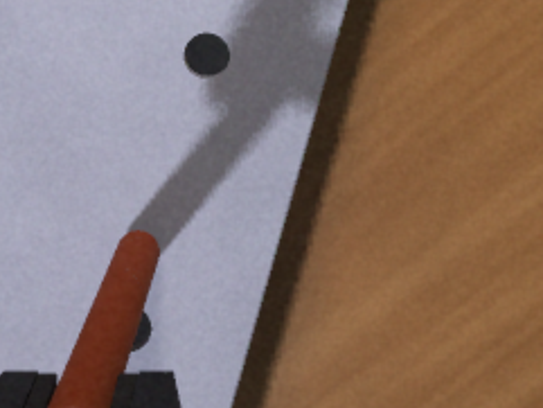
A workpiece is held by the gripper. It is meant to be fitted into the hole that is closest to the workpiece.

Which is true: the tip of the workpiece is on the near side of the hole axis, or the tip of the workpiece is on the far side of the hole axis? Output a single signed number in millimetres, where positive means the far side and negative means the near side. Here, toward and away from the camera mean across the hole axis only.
-13.7

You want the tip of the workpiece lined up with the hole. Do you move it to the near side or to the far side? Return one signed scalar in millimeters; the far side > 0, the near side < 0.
13.7

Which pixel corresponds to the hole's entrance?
[128, 328]

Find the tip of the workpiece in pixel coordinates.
[139, 250]

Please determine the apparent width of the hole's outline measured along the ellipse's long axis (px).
47

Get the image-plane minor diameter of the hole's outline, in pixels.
46

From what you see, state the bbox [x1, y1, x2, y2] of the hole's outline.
[105, 305, 151, 351]

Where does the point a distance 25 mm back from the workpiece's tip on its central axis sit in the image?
[118, 307]

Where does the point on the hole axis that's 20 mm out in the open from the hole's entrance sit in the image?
[111, 383]

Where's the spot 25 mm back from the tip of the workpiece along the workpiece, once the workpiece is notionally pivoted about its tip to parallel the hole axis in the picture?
[118, 308]

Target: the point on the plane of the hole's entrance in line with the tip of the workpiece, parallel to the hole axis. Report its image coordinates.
[140, 246]

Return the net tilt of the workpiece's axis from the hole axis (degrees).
0.3
